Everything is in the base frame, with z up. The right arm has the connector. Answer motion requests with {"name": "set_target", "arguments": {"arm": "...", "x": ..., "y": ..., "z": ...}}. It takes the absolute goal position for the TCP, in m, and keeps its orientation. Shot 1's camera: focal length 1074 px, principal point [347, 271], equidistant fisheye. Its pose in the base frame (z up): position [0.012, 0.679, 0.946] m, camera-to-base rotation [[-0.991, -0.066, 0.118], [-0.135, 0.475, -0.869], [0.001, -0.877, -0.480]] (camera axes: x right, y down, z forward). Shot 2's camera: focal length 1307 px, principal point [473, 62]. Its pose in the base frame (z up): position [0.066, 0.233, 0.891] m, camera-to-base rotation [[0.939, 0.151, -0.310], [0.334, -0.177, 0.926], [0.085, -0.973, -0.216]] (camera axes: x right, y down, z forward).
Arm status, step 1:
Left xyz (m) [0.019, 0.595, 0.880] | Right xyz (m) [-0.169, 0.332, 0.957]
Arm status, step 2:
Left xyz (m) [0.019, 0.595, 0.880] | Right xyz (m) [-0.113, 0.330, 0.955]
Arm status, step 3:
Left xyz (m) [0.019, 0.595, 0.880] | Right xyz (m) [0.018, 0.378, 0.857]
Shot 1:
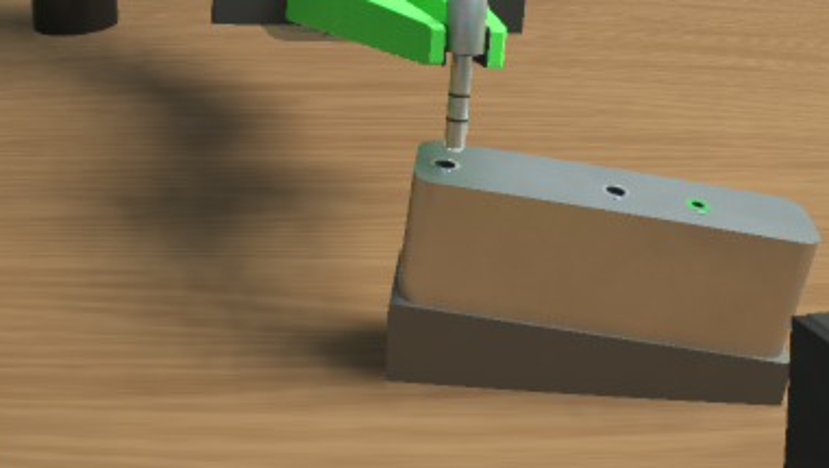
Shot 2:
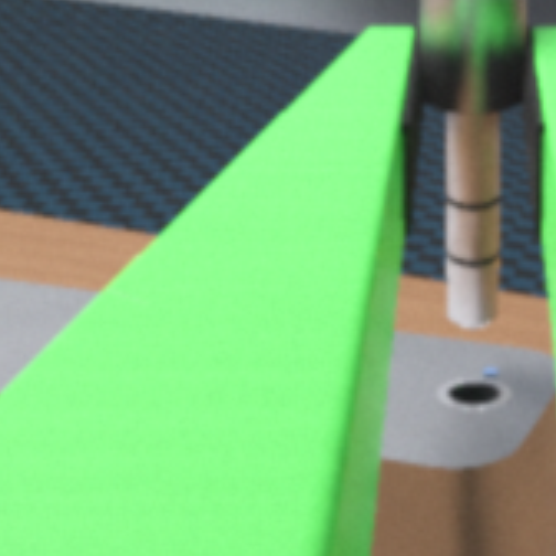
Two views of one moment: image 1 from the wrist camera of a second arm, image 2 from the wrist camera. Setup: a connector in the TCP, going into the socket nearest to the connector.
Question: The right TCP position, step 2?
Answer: [-0.113, 0.330, 0.955]
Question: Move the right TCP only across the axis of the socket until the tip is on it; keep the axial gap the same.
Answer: {"name": "set_target", "arguments": {"arm": "right", "x": 0.020, "y": 0.373, "z": 0.857}}
